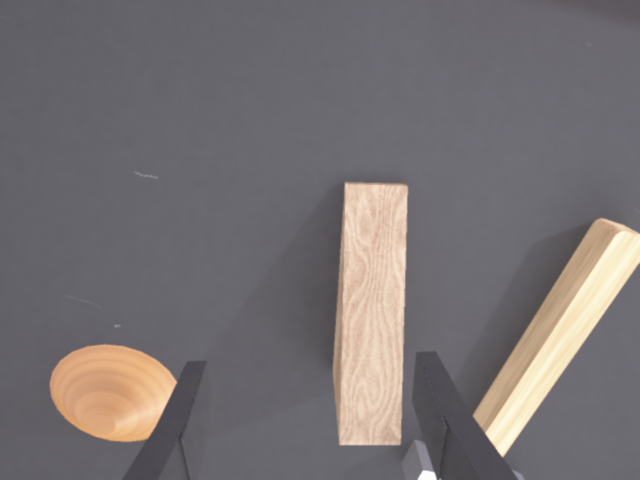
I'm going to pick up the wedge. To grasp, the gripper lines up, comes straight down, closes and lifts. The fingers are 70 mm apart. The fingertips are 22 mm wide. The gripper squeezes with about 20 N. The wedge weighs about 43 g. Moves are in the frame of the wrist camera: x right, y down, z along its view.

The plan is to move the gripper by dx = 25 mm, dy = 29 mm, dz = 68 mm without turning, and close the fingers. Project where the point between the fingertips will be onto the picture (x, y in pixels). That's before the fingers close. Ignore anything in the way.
(364, 393)

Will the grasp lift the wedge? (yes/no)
yes

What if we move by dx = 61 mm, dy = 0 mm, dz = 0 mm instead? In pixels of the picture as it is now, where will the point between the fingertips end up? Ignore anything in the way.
(490, 381)

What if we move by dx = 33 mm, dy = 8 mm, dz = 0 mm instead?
(409, 403)
